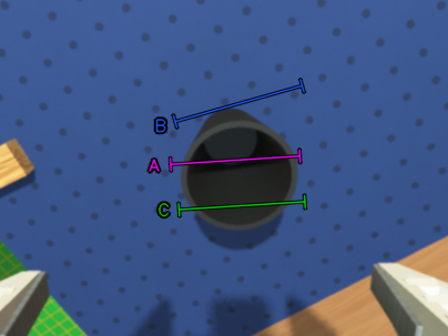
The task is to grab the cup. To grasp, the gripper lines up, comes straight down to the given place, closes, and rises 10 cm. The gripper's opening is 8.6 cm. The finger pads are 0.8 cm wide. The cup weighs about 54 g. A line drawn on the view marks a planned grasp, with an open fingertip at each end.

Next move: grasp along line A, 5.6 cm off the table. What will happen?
It's held firmly, and lifts cleanly.
